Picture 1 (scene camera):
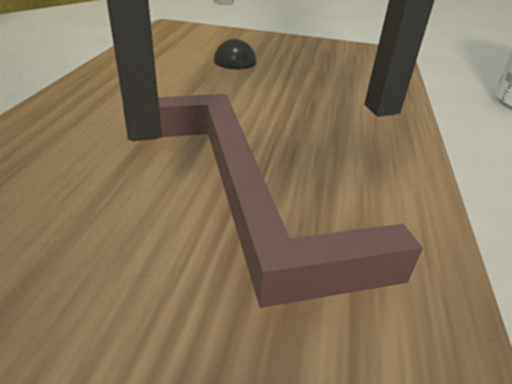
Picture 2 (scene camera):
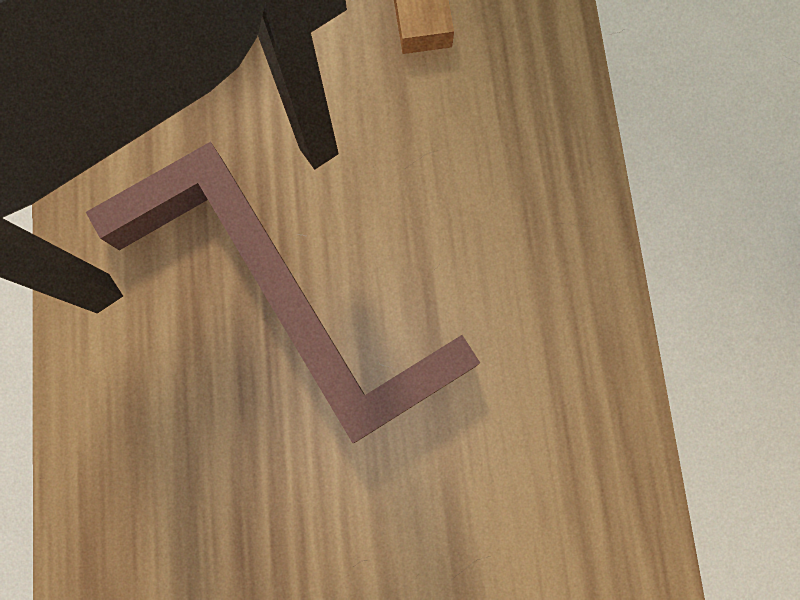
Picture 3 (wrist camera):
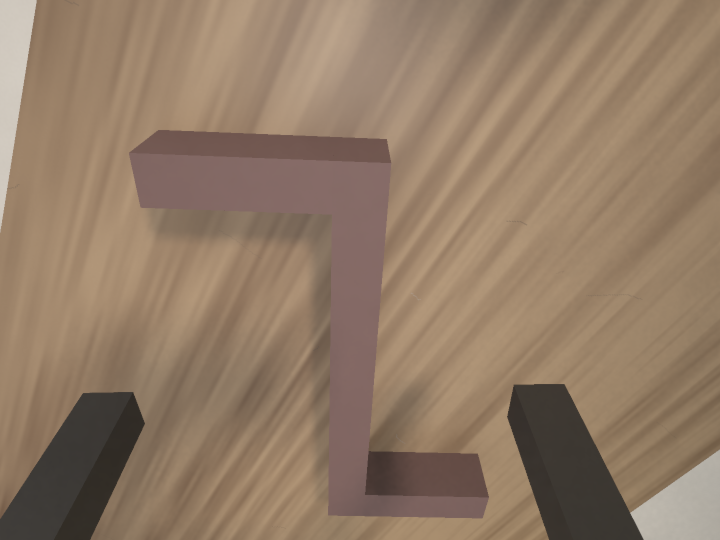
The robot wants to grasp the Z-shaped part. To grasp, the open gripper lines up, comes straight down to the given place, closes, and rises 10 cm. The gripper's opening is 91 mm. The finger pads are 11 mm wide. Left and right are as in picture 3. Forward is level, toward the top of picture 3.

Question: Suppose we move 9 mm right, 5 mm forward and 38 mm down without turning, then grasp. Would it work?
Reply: Yes

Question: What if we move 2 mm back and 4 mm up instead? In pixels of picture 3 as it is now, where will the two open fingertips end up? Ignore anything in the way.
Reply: (137, 423) and (511, 416)

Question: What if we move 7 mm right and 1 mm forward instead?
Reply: (168, 401) and (535, 394)

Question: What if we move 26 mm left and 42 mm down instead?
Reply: (110, 303) and (391, 298)

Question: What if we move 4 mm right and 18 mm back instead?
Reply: (174, 449) and (513, 443)

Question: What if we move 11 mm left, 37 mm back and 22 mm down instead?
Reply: (162, 430) and (438, 425)
